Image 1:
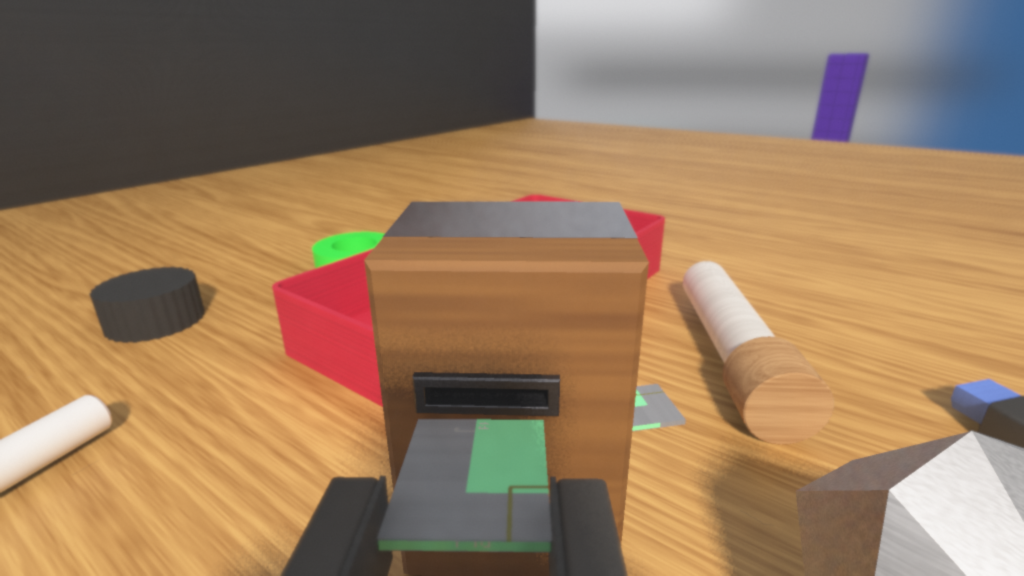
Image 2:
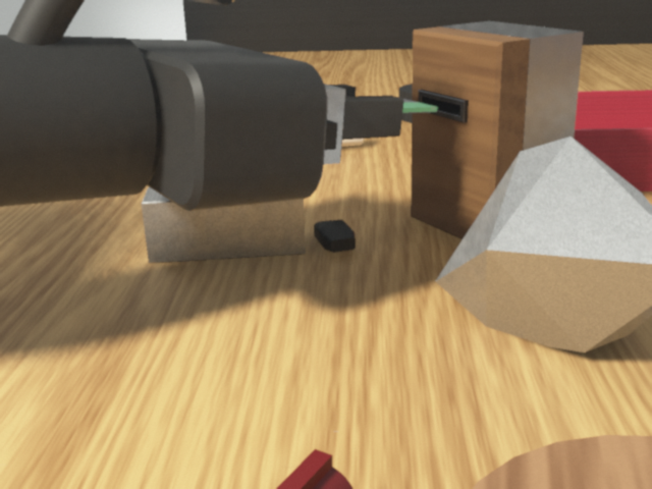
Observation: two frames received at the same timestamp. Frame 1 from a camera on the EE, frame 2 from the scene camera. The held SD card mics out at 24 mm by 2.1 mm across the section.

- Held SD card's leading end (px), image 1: (480, 423)
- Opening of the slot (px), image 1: (486, 397)
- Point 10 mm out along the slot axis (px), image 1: (481, 427)
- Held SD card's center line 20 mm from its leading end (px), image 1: (471, 490)
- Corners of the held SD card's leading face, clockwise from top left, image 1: (418, 418), (543, 419), (543, 429), (419, 428)
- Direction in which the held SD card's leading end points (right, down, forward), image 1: [0.02, -0.30, 0.95]
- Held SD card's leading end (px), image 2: (418, 104)
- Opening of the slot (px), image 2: (439, 105)
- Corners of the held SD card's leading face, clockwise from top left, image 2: (401, 98), (437, 106), (437, 112), (400, 102)
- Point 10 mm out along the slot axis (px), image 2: (421, 109)
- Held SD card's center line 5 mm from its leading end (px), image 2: (409, 105)
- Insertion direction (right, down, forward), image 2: [0.85, -0.22, 0.48]
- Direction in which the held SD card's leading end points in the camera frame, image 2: [0.83, -0.12, 0.55]
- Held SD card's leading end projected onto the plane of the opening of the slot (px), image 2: (440, 101)
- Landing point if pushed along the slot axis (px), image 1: (486, 389)
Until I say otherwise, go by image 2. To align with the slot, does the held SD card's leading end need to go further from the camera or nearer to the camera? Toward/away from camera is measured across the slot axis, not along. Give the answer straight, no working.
Further
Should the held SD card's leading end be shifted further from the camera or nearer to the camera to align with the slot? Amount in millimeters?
Further, 0.6 mm
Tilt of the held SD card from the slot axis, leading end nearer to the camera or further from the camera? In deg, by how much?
Further, 3.5°
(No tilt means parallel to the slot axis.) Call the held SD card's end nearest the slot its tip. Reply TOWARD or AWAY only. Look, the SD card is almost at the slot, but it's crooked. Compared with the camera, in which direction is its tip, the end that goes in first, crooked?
AWAY
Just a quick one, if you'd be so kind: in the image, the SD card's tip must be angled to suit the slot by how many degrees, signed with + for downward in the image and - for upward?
-6.0°
